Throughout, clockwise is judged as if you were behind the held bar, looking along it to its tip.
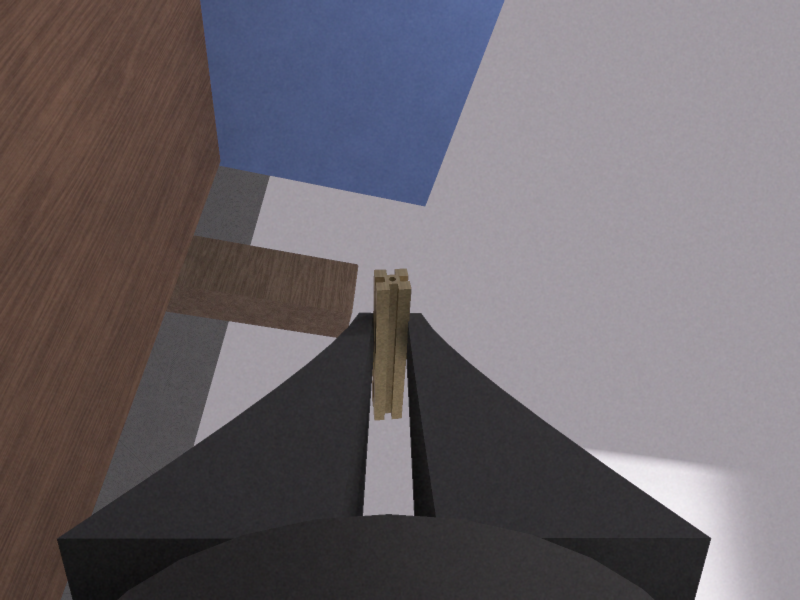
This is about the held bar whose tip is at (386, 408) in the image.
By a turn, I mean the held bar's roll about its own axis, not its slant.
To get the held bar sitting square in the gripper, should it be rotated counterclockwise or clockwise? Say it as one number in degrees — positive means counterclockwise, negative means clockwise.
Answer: -7
